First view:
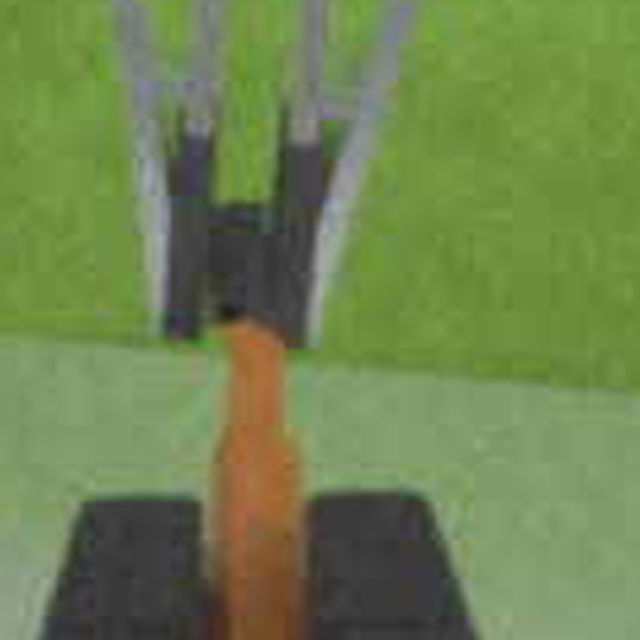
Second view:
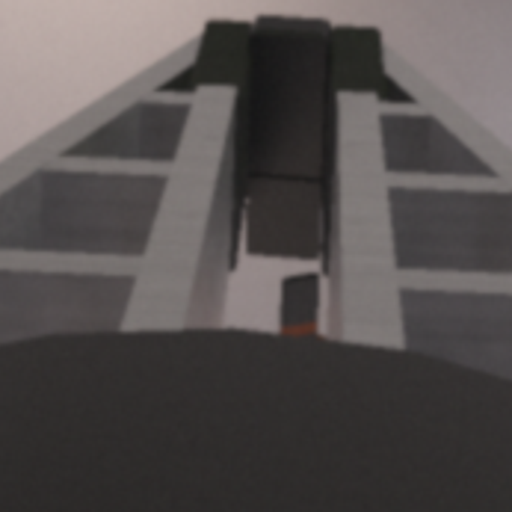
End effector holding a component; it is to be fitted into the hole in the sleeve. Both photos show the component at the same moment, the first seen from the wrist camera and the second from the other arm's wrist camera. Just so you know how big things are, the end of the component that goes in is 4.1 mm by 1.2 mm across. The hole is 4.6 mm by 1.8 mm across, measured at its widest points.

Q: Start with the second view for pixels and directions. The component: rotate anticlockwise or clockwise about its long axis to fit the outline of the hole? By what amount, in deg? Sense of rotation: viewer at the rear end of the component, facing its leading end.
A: Can't tell exactly from this view: probably between 21.0 degrees anticlockwise and 55.0 degrees anticlockwise. A closer look or another angle would help.
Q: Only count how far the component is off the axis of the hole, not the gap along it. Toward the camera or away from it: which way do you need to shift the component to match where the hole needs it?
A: Away
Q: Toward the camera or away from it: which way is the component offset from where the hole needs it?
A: Toward
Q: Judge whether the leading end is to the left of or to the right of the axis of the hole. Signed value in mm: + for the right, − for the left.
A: 2
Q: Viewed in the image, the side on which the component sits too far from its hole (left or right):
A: Right
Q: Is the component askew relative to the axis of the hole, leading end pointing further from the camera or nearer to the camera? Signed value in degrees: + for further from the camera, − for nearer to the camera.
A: 0.0
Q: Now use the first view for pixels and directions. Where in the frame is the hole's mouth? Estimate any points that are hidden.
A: [240, 312]
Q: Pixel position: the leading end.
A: [256, 304]
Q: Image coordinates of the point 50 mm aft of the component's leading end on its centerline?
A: [257, 616]
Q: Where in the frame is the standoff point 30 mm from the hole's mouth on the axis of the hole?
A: [241, 474]
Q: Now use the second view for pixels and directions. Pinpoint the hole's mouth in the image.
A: [284, 249]
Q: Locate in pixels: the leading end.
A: [301, 277]
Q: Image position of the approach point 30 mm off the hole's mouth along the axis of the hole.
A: [278, 500]
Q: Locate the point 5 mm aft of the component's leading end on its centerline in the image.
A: [299, 321]
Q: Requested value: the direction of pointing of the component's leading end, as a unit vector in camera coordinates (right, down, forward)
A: [0.04, -0.90, -0.44]
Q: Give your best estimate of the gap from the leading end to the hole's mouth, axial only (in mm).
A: 2 mm
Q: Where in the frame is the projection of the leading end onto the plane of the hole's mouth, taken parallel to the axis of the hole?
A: [301, 260]
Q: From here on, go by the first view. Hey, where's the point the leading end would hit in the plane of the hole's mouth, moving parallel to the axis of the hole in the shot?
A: [256, 296]
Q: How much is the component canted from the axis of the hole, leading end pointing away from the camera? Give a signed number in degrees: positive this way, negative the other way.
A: 0.1
